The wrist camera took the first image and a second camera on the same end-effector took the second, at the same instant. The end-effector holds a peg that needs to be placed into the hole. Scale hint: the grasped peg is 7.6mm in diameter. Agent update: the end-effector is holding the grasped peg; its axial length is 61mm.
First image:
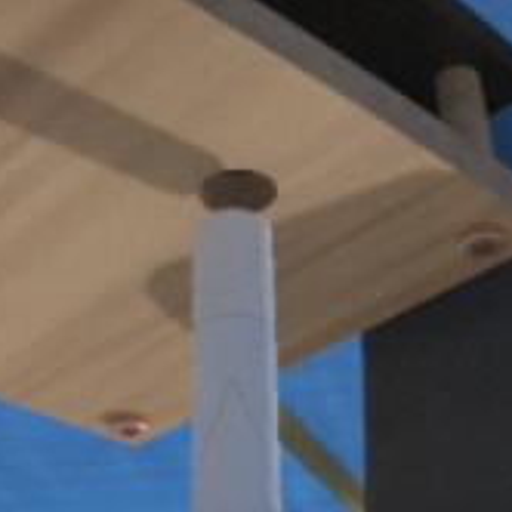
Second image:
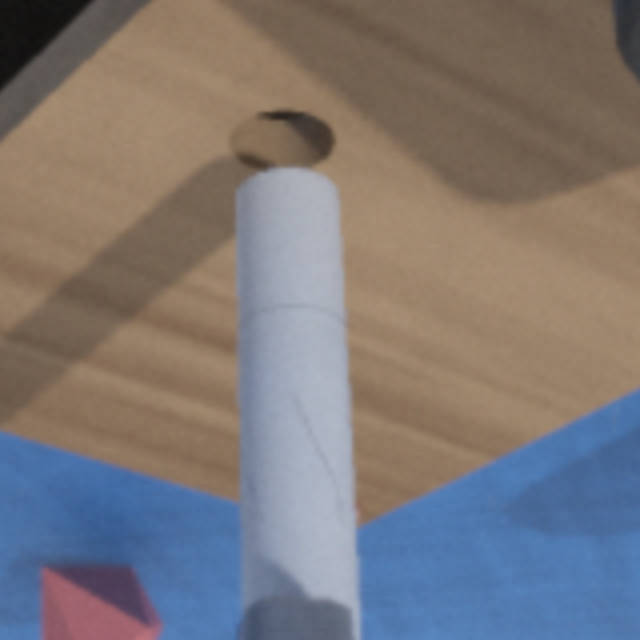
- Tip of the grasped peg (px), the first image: x=231, y=228
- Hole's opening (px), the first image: x=237, y=192
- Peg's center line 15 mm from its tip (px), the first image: x=234, y=366
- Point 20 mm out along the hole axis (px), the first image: x=243, y=374
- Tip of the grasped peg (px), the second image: x=286, y=192
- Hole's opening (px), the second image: x=282, y=142
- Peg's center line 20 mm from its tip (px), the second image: x=295, y=439
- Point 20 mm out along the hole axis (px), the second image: x=290, y=380
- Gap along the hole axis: 4.0 mm
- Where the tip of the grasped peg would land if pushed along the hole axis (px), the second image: x=284, y=147
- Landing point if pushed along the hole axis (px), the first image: x=230, y=193
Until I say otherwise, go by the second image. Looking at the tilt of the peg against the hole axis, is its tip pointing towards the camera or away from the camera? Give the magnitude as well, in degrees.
0.6 degrees towards
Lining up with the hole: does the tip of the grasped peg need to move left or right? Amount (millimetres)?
0.2 mm left
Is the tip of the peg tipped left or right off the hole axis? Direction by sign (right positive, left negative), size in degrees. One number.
-0.1
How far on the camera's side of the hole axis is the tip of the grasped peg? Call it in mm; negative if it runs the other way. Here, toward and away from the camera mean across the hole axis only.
-0.7
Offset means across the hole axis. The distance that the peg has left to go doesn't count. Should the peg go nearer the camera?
Yes
